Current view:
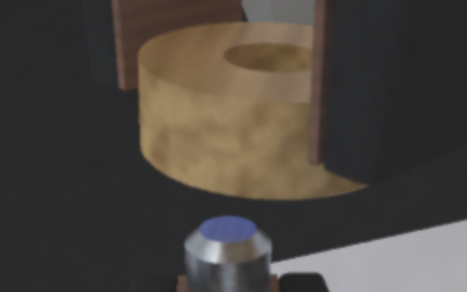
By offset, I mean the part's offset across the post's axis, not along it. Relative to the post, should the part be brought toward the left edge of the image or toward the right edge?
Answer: It should be brought toward the left edge.
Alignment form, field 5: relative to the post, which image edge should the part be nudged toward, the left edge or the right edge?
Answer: Left edge
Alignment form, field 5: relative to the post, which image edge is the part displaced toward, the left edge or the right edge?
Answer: Right edge
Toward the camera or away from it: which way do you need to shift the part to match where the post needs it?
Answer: Toward
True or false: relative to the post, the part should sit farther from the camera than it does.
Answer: False
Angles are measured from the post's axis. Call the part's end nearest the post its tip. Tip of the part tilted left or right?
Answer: Left
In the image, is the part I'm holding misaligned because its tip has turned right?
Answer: No
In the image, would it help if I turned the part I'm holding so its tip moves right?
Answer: Yes
